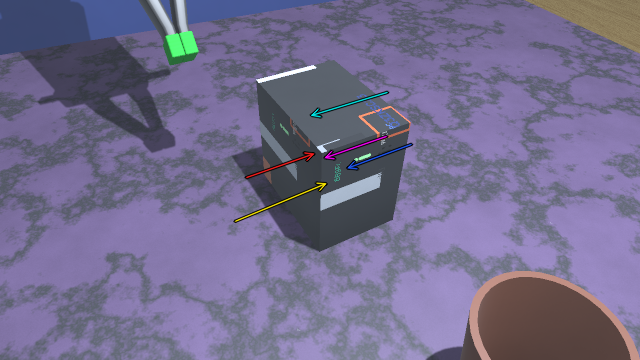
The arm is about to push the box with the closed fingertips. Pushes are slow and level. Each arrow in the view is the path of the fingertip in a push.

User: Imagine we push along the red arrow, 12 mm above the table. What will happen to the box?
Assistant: It slides, and turns clockwise by about 40° (seen from above).
